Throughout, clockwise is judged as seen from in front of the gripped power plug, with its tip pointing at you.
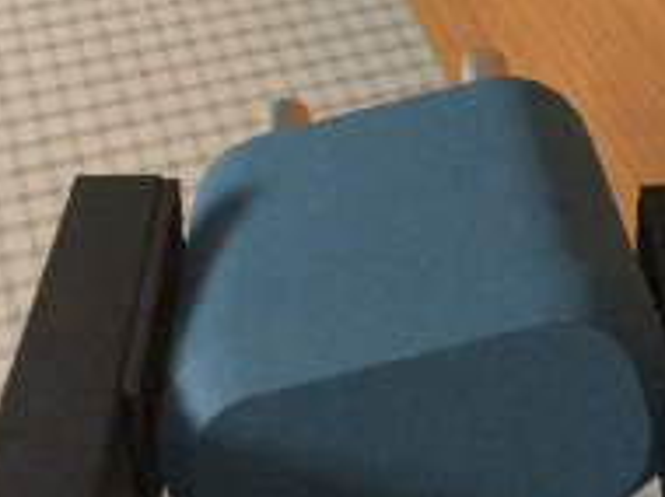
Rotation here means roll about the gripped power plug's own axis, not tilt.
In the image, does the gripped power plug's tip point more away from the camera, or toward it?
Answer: Away
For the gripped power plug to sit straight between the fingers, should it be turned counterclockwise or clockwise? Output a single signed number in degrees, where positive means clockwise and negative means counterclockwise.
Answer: -14
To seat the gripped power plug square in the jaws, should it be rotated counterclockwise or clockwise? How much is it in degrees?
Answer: Counterclockwise, 14°
